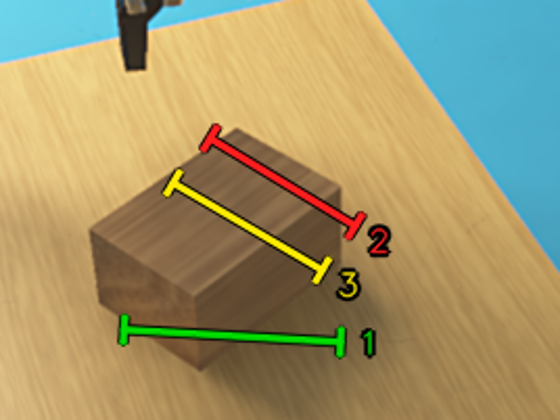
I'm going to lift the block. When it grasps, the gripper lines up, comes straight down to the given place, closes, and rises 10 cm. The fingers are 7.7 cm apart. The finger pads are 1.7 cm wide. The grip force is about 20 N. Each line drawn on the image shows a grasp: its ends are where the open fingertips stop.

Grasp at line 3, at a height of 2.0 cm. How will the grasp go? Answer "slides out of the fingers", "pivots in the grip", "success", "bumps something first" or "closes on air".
success
